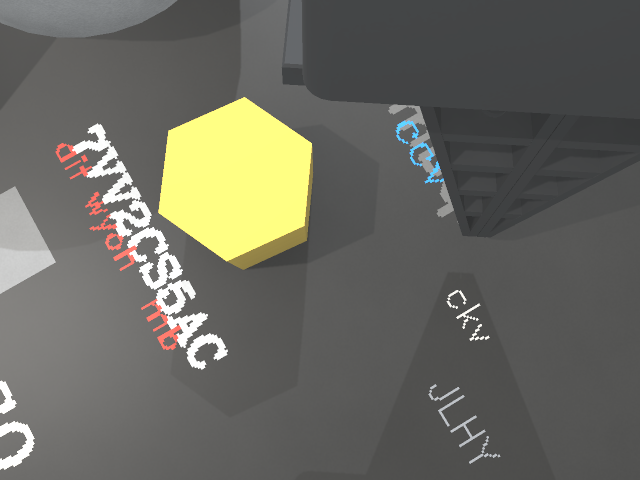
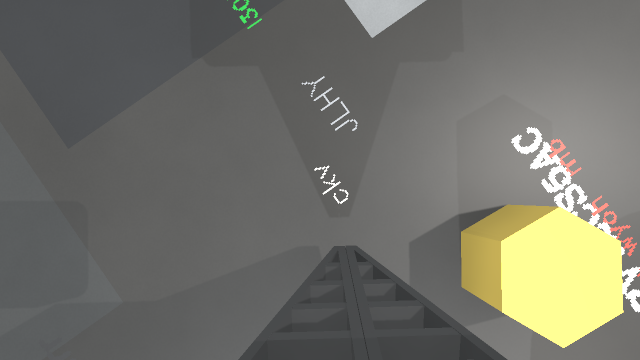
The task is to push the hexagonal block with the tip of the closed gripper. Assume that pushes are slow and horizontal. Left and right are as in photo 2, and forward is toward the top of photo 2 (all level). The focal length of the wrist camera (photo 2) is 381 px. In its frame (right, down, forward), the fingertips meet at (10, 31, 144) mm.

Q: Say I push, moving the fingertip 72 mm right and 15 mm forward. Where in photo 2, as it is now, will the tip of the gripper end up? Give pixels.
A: (533, 222)

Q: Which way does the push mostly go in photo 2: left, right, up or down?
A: right

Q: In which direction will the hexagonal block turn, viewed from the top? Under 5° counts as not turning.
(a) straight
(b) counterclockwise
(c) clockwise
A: c

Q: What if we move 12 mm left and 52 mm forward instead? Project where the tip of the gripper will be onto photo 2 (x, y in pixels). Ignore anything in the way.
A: (314, 126)
